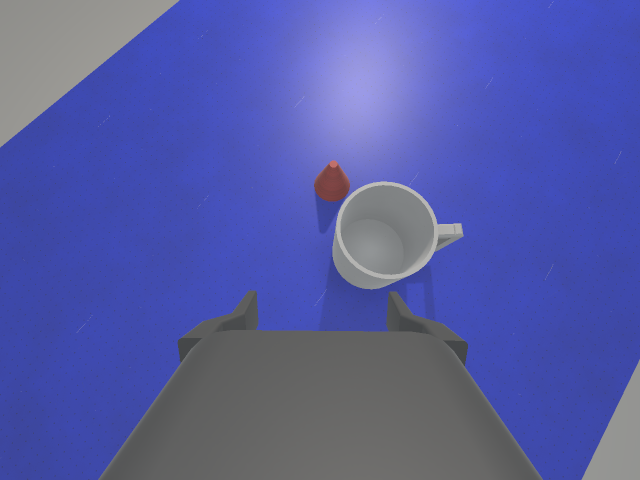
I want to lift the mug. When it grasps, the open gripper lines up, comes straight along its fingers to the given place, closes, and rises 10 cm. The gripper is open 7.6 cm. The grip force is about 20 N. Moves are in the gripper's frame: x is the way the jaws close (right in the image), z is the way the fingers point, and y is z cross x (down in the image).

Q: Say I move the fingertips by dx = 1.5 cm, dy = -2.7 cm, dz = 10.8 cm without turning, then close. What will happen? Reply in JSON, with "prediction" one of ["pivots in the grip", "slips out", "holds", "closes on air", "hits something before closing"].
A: {"prediction": "holds"}
